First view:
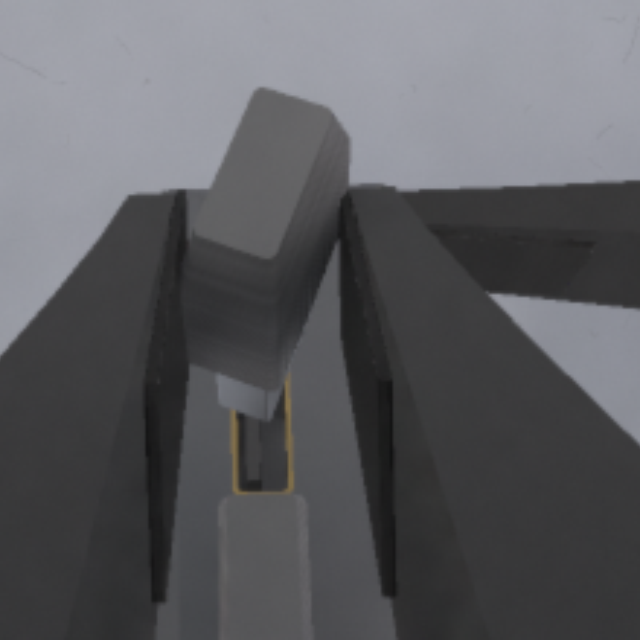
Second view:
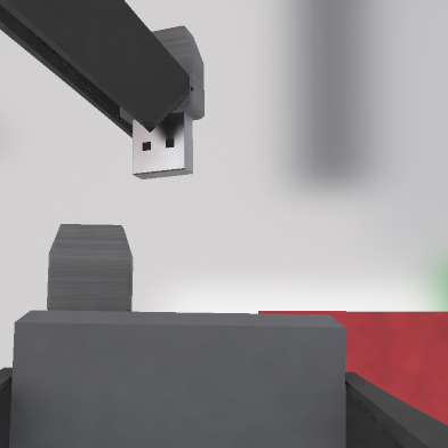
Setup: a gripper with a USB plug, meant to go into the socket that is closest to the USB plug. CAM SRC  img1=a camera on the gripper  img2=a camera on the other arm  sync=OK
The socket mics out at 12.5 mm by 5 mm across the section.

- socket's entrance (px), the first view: (261, 429)
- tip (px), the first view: (269, 349)
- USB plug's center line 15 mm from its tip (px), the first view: (267, 267)
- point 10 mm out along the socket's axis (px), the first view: (259, 387)
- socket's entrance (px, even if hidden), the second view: (184, 314)
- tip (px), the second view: (162, 174)
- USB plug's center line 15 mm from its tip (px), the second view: (162, 104)
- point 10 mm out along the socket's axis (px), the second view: (185, 265)
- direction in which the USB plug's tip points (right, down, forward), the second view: [0.01, 1.00, -0.09]
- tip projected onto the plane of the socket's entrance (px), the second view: (160, 314)
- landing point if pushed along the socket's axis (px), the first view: (273, 478)
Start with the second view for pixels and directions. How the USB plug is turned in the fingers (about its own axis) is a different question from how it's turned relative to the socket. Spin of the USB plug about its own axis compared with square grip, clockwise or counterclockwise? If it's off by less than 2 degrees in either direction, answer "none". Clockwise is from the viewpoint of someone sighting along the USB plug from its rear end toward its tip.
clockwise
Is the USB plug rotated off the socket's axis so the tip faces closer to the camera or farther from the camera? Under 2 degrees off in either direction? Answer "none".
none
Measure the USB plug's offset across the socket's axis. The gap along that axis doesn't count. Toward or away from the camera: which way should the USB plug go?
Away from the camera
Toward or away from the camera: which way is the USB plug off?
Toward the camera
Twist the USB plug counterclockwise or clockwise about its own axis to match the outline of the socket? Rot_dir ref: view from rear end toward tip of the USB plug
counterclockwise
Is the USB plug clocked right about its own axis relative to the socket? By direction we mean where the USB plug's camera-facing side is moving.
no
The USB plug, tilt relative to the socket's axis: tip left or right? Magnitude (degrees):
1 degree right
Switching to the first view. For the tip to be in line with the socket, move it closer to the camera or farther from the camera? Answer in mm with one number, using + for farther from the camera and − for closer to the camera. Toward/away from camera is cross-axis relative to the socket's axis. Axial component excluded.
+4.9
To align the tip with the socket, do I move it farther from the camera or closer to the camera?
farther
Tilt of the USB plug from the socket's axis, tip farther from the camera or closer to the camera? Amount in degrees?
1 degree farther
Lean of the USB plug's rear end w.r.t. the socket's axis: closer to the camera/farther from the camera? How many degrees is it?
1 degree closer
